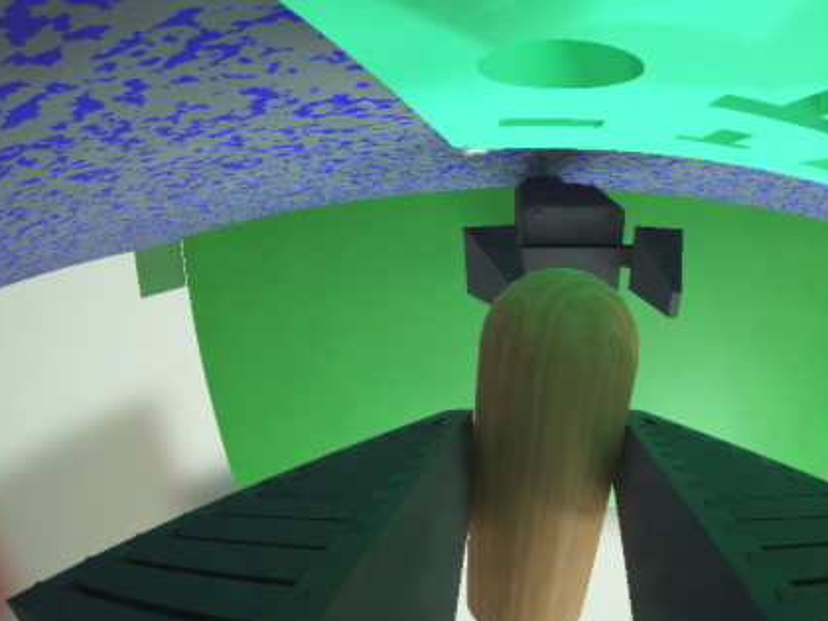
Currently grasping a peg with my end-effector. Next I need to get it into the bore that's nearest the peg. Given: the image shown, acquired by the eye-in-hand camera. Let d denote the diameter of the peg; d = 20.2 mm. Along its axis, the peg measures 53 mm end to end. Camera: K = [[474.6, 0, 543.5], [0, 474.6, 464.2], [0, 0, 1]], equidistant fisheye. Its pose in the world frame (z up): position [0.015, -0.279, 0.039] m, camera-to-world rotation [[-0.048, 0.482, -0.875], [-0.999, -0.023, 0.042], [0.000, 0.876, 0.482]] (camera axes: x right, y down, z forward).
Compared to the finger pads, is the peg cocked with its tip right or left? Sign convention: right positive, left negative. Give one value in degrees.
7

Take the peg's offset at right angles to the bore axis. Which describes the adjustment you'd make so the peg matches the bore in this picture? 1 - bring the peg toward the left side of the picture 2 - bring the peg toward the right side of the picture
1

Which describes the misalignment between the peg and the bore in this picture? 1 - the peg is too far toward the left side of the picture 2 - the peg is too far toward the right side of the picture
2

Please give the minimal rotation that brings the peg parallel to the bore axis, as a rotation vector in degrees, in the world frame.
[7, 0, 0]

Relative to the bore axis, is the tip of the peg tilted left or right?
Right

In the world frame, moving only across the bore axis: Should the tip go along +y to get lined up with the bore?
Yes

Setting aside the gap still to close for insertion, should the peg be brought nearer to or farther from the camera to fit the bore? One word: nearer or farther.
farther

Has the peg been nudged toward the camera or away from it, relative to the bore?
Toward it

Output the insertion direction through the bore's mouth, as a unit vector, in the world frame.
[0.00, 0.00, -1.00]

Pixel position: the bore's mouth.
[560, 68]

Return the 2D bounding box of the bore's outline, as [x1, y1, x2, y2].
[476, 39, 644, 89]

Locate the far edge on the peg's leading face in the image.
[570, 268]

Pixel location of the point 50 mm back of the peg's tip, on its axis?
[526, 584]

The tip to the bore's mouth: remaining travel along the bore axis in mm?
28 mm

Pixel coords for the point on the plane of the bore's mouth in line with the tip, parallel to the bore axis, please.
[571, 51]
